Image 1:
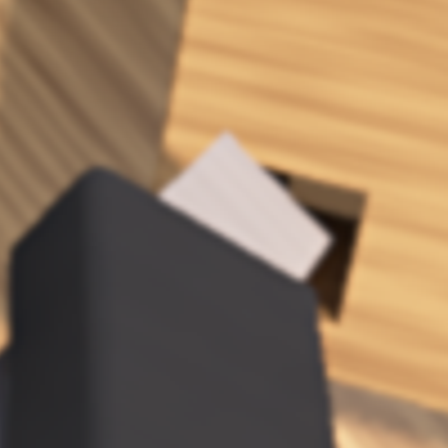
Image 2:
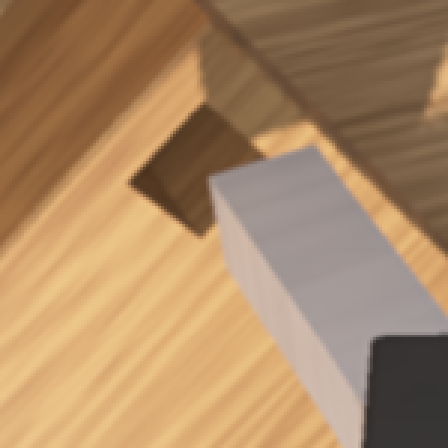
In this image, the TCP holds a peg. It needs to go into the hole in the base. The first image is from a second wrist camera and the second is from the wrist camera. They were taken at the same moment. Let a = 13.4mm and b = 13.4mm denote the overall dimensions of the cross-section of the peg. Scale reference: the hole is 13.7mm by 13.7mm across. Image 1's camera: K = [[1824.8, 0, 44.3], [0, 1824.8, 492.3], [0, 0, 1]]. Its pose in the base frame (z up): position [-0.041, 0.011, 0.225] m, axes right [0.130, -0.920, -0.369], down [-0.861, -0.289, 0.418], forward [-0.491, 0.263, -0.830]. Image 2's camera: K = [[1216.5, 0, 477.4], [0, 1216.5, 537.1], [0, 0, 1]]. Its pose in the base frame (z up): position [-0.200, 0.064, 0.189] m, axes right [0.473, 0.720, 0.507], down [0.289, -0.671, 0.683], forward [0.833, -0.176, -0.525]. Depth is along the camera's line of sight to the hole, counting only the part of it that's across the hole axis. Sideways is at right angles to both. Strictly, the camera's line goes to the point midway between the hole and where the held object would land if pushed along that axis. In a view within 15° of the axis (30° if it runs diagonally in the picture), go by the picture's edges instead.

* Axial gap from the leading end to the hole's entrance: 9.7 mm
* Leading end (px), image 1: (227, 234)
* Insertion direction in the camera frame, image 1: [0.37, -0.42, 0.83]

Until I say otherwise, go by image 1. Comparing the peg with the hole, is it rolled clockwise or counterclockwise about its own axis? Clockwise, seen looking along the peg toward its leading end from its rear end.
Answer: Clockwise

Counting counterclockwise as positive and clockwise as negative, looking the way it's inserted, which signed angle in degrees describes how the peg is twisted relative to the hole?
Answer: -34°
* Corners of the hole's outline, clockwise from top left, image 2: (203, 100), (274, 163), (201, 239), (126, 183)
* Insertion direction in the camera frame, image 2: [-0.51, -0.68, 0.53]

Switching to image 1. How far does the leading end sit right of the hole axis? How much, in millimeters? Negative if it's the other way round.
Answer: -3.1
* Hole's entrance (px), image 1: (285, 241)
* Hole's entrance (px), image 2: (202, 172)

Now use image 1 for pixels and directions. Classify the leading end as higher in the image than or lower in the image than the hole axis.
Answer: Higher
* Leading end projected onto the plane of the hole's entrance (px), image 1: (255, 204)
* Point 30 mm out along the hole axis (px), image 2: (307, 314)
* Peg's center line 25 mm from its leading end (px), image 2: (360, 336)
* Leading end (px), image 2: (268, 206)
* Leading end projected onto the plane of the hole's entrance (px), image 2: (236, 164)
